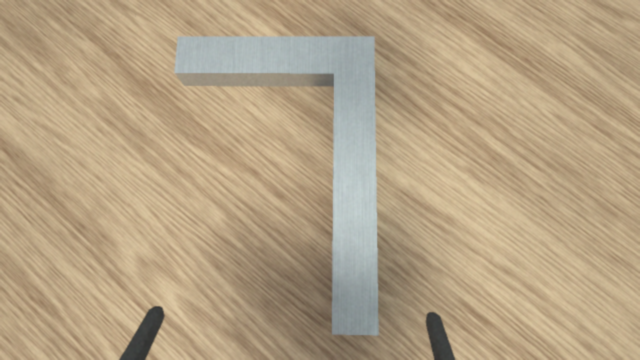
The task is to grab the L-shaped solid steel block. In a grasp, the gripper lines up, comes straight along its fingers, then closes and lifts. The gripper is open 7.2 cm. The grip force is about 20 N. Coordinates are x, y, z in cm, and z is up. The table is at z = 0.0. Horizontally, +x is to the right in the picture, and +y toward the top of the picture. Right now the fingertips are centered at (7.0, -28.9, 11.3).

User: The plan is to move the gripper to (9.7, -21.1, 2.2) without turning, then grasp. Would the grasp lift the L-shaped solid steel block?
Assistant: No.

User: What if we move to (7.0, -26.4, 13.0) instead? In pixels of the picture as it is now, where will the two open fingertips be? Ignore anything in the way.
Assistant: (145, 212) and (435, 216)

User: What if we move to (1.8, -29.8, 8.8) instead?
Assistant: (36, 333) and (252, 338)

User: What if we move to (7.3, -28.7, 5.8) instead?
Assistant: (223, 294) and (403, 298)
